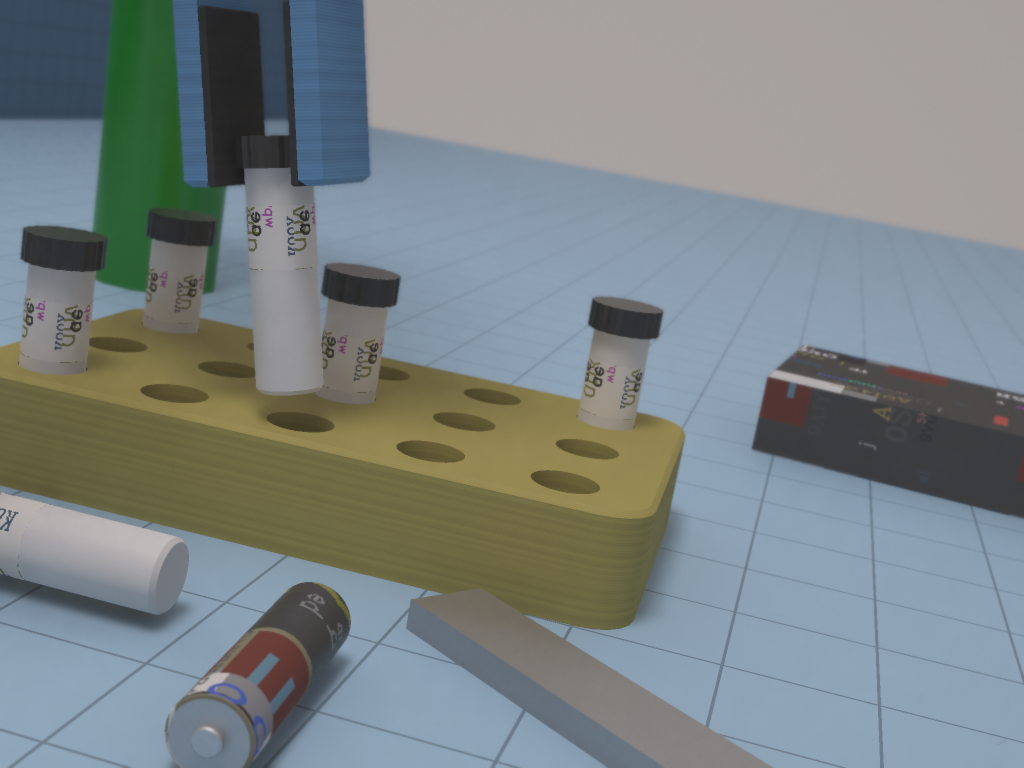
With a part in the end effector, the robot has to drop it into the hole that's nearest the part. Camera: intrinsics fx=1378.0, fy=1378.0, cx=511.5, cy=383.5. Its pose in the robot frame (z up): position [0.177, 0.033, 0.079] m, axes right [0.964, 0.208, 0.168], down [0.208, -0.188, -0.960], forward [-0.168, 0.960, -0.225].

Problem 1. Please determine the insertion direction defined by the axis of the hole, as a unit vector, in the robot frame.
[0.00, 0.00, -1.00]

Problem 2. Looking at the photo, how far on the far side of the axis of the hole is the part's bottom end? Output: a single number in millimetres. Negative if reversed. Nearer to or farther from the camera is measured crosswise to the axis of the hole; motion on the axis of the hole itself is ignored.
-1

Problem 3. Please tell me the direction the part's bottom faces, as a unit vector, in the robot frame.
[0.20, -0.01, -0.98]

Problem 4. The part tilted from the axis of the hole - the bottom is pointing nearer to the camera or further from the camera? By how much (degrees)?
Nearer, 4°

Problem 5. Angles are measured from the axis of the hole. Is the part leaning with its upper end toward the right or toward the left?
Its upper end is leaning toward the left.

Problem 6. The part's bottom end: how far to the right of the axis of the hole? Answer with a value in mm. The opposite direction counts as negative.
-3

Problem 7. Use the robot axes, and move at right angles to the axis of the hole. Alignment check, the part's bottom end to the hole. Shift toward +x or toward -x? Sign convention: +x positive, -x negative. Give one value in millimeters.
3

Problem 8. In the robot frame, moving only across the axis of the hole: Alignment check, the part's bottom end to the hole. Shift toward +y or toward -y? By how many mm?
+y, 2 mm

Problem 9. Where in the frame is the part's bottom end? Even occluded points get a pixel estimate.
[290, 389]

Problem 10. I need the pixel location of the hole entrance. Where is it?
[300, 421]

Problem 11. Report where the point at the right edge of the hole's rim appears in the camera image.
[334, 426]

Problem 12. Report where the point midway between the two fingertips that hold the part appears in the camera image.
[279, 184]

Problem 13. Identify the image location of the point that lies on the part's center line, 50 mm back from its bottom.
[278, 160]

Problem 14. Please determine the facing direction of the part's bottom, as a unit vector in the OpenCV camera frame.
[0.02, 0.98, 0.18]

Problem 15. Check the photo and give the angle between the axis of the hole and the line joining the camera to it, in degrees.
74°

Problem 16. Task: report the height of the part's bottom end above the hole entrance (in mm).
7 mm

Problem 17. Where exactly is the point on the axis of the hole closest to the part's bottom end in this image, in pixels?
[305, 391]

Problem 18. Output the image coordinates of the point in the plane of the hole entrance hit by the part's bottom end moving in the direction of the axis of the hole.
[285, 420]

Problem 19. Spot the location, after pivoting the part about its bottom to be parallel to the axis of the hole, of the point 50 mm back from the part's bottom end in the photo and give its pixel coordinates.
[321, 164]
